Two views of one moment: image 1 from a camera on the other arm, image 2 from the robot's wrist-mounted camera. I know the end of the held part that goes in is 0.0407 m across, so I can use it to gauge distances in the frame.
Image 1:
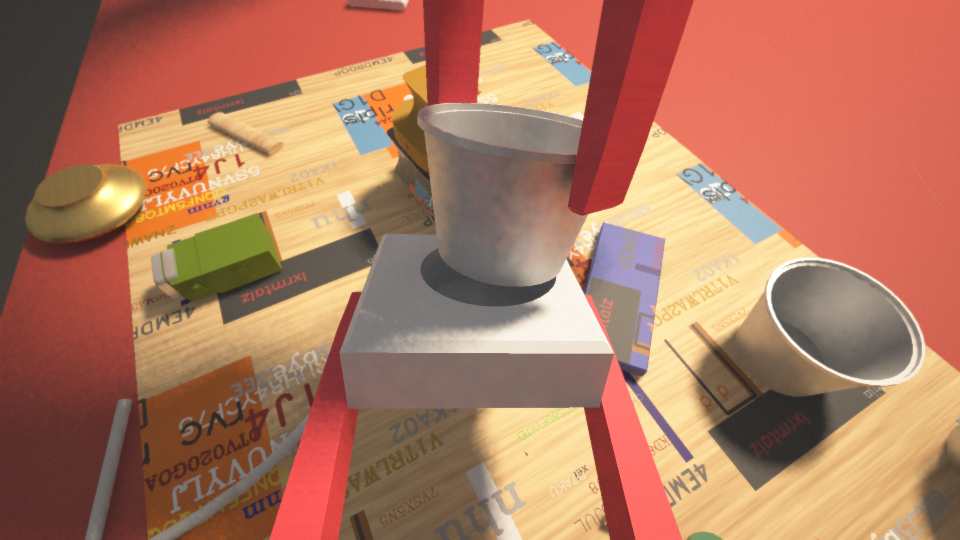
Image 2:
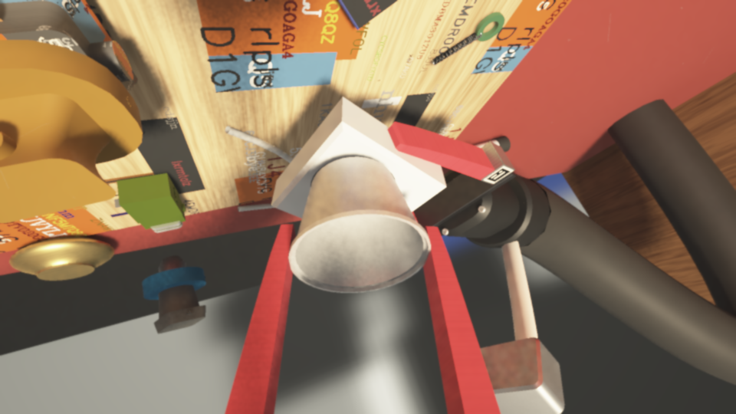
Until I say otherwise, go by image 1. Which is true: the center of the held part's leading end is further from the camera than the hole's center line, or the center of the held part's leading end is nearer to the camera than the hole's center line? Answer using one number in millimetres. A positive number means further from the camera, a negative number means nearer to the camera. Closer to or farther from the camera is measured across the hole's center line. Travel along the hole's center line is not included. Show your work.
Image 1: leading end at (500, 251), hole at (488, 268)
Image 2: leading end at (353, 189), hole at (353, 190)
Let g be the gap along the axis, d the offset away from image 1's camera, and s the offset to the right in image 1
s ≈ 3.5 mm
In image 1 it looks 5.7 mm out along the axis: 0.88 g + 0.48 d - 0.01 s = 5.7
In image 2 it looks -0.2 mm out along the axis: 0.73 g - 0.47 d - 0.49 s = -0.2
Solving: g = 4.5 mm, d = 3.7 mm
=> 3.7
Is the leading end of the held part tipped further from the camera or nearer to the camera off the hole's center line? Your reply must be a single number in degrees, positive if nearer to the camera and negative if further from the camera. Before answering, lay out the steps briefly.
If it were straight, the held part would be seen about 64° from end-on
It's seen about 62° from end-on
Its back end leans 64 - 62 = 2° nearer to the camera, so its leading end points further from the camera
=> -2
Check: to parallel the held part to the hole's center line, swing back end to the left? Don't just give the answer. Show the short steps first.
Leading end at (500, 251)
30 mm back along its center line: (516, 160)
If it were straight, that would be at (508, 159)
The difference has a component of 7.5 px to the right
At about 3.47 px/mm, that's 7.5 / 3.47 = 2.2 mm
Its back end leans asin(2.2 / 30) = 4° that way, so its leading end points to the left
=> Yes
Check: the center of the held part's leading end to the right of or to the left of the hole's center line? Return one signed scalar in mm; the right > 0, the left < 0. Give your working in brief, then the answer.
Leading end at (500, 251), hole at (488, 268)
Gap along the axis ≈ 4.5 mm
Pushed straight in, it lands at (499, 263)
Its miss has a component of 10.8 px to the right
Scale that way ≈ 3.06 px/mm
Offset = 10.8 / 3.06 = 3.5 mm
=> 3.5
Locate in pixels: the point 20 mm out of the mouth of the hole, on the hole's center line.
(492, 210)
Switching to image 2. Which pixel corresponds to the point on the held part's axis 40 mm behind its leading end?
(360, 259)
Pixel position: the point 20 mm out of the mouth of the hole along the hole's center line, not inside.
(354, 221)
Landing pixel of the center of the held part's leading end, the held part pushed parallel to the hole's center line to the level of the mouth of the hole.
(353, 183)
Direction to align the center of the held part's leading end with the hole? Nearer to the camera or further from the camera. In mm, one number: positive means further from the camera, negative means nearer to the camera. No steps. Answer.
5.1
